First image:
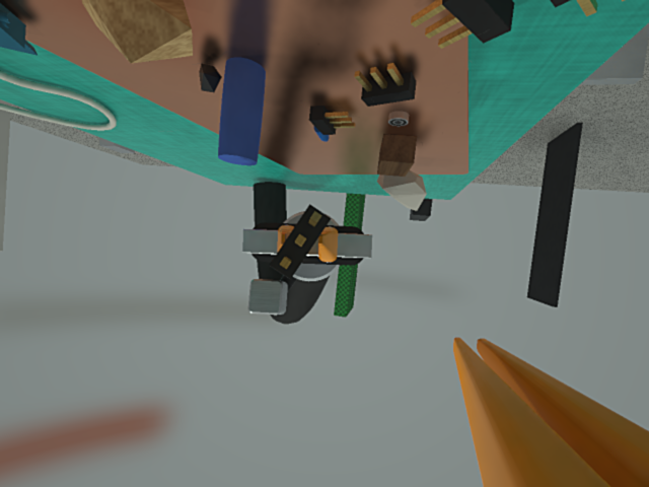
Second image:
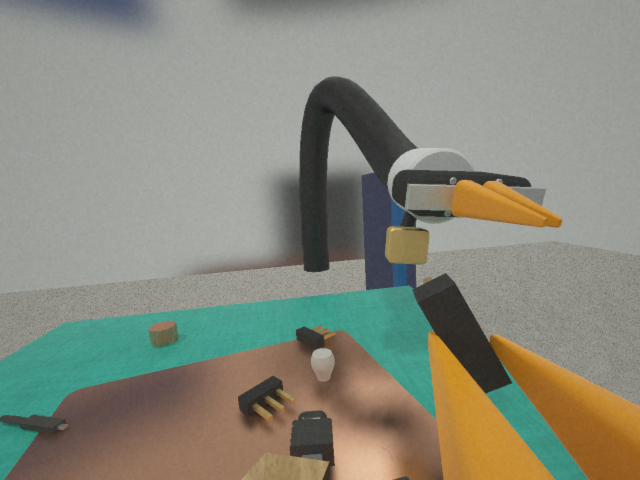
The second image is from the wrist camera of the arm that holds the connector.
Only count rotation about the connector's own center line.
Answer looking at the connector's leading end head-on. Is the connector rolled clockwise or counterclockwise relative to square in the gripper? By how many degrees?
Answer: clockwise, 31°
